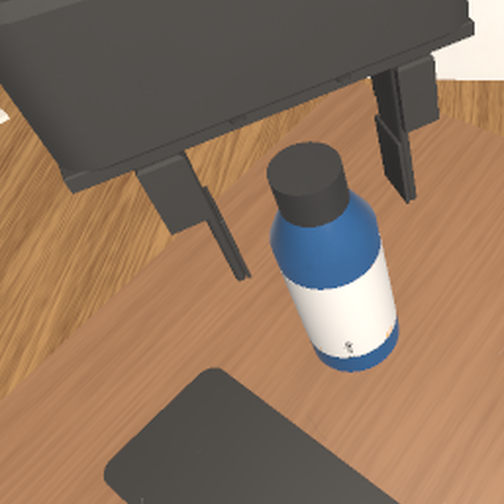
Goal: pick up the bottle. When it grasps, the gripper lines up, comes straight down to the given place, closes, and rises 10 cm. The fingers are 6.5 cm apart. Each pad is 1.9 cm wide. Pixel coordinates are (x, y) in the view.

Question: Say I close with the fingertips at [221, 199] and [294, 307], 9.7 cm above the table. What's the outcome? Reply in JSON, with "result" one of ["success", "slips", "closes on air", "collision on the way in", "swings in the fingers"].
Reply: {"result": "closes on air"}
